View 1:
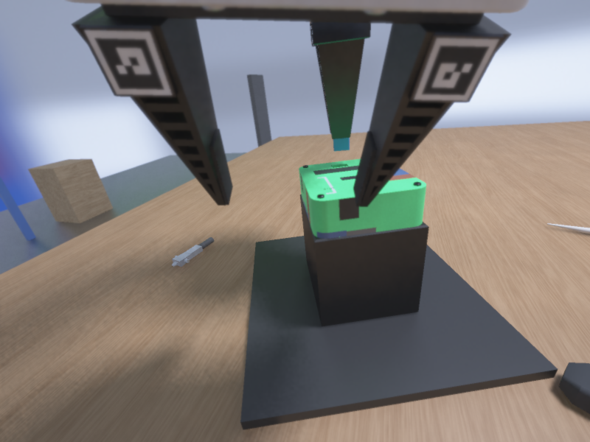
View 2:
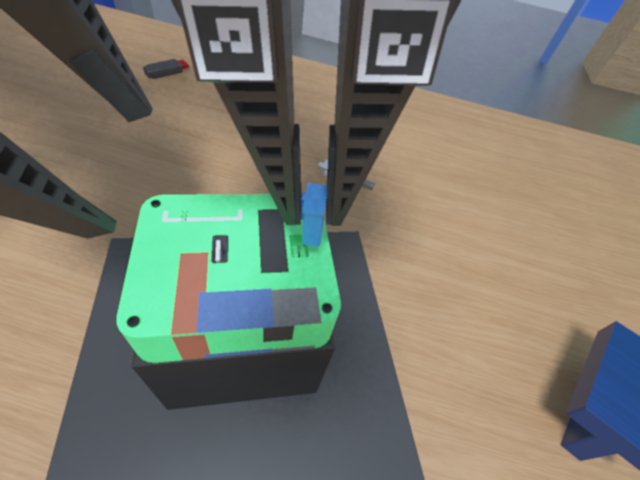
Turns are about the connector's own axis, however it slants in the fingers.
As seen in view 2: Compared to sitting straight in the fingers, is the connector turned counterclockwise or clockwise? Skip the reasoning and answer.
clockwise
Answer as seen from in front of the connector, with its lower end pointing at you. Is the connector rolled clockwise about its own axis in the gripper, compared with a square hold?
no
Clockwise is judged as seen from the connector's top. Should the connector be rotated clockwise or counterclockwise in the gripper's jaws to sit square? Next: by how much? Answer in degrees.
counterclockwise, 7°
